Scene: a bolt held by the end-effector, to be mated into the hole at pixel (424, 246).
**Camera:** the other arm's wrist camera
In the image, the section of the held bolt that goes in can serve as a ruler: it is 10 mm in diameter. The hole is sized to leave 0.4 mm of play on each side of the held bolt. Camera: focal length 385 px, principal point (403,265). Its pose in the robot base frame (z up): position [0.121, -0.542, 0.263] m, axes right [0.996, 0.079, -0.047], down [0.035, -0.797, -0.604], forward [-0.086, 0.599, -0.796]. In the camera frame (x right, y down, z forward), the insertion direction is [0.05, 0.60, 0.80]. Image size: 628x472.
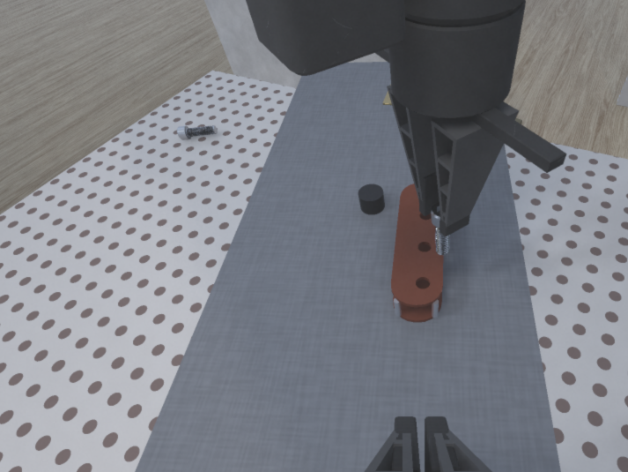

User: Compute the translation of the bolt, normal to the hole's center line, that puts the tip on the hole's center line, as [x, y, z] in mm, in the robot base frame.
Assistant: [-14.2, 19.7, 0.0]
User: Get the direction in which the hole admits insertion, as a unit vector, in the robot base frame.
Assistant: [0.00, 0.00, -1.00]
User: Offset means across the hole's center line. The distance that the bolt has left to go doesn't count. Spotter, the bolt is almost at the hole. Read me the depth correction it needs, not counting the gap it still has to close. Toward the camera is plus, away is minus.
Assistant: -20 mm
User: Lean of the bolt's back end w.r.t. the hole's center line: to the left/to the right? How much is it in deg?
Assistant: 1.8 degrees left
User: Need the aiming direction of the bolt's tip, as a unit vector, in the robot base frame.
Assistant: [0.03, 0.01, -1.00]
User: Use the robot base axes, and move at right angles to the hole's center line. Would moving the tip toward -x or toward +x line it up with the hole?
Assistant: -x
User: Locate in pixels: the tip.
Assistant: (442,250)
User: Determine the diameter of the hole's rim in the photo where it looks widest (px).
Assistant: 14
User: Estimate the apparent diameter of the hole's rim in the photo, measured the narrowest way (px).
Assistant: 10
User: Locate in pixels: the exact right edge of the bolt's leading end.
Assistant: (449,250)
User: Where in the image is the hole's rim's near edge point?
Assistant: (424,252)
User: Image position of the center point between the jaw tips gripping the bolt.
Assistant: (443,217)
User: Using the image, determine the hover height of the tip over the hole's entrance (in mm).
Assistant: 20
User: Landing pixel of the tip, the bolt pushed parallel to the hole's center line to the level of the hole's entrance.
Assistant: (441,267)
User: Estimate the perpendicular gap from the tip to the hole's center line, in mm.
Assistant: 24
